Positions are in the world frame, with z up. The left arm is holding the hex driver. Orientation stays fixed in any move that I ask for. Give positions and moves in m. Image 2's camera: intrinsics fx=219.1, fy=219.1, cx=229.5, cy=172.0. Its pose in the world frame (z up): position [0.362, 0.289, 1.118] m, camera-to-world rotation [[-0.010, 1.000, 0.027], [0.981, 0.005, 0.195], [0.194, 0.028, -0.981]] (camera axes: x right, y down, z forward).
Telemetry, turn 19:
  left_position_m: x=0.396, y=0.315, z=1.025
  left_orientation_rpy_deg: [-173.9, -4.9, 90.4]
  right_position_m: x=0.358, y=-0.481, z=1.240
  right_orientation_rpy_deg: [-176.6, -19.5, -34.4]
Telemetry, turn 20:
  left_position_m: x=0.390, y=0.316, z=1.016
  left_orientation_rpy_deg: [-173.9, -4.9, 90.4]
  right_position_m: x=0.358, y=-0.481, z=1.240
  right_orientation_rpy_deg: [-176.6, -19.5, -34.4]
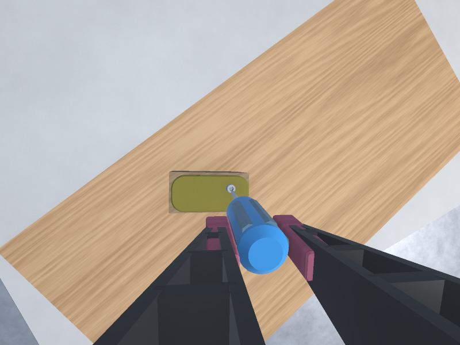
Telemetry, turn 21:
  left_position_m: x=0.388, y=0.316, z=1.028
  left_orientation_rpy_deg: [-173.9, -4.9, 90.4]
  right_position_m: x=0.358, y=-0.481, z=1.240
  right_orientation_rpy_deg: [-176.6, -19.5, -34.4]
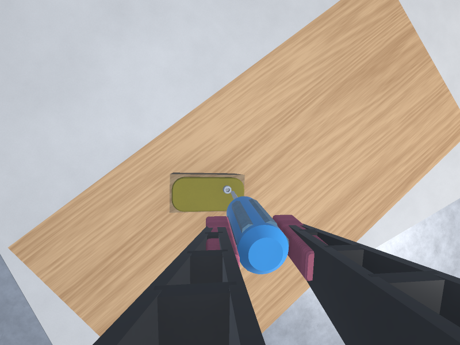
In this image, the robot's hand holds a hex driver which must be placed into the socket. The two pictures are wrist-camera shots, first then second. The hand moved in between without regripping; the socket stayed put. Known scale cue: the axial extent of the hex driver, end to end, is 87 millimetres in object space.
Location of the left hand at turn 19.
x=0.396, y=0.315, z=1.025

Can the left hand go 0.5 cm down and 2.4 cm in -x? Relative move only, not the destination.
x=-0.024, y=0.000, z=-0.005
